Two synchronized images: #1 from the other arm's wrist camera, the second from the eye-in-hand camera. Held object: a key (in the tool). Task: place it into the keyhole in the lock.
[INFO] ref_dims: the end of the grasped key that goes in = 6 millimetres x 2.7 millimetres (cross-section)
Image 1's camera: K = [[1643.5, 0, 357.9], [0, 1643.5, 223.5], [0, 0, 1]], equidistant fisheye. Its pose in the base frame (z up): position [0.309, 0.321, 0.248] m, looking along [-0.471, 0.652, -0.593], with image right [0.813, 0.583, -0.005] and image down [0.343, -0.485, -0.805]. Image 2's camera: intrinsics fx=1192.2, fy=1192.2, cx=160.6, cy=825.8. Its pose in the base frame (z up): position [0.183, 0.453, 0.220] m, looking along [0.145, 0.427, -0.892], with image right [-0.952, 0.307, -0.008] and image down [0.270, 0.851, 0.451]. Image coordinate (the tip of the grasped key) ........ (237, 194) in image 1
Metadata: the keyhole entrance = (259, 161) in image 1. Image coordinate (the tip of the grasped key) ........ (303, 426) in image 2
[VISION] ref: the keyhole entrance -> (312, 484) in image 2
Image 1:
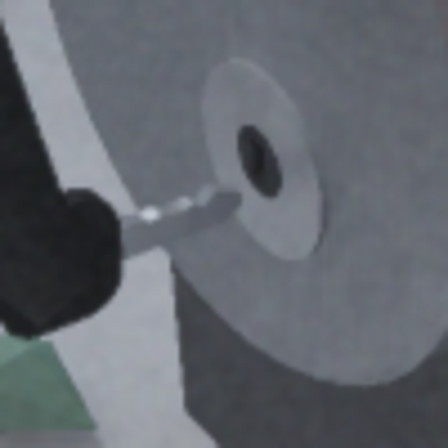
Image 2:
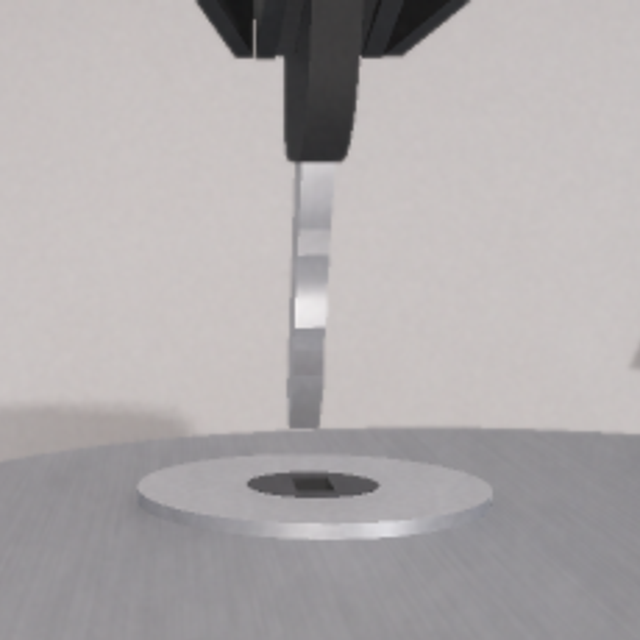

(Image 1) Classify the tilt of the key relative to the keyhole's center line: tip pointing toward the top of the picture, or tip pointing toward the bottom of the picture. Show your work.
Tip at (237, 194)
20 mm back along its center line: (123, 237)
If it were straight, that would be at (123, 243)
The difference has a component of 5.0 px toward the top of the picture
At about 6.91 px/mm, that's 5.0 / 6.91 = 0.7 mm
Its rear end leans asin(0.7 / 20) = 2° that way, so its tip points toward the bottom of the picture
Answer: Down

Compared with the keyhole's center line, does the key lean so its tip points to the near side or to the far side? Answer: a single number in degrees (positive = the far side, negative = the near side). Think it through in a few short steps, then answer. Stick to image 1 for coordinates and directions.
If it were straight, the key would be seen about 65° from end-on
It's seen about 62° from end-on
Its rear end leans 65 - 62 = 3° to the near side, so its tip points to the far side
Answer: 3

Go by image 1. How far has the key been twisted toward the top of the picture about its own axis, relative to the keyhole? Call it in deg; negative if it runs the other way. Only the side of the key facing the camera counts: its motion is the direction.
1

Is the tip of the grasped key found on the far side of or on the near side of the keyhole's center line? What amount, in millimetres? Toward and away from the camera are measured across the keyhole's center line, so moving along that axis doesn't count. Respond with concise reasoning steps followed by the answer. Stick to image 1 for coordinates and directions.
Image 1: tip at (237, 194), keyhole at (259, 161)
Image 2: tip at (303, 426), keyhole at (312, 484)
Let g be the gap along the axis, d the offset away from image 1's camera, and s the offset downward in image 1
s ≈ 3.3 mm
In image 1 it looks 4.9 mm out along the axis: 0.9 g + 0.45 d = 4.9
In image 2 it looks -1.1 mm across the axis (right is positive): 0.7 d - 0.72 s = -1.1
Solving: g = 4.5 mm, d = 1.8 mm
Answer: 1.8 mm to the far side
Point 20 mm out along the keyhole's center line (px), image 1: (145, 209)
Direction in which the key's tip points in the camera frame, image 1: [0.79, -0.32, 0.52]
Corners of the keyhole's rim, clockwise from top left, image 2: (290, 477), (327, 477), (335, 491), (297, 492)
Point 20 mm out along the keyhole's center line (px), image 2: (324, 239)
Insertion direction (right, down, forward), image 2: [0.01, 0.89, 0.45]
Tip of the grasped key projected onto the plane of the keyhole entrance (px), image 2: (301, 476)
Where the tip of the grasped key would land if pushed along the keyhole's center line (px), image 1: (262, 184)
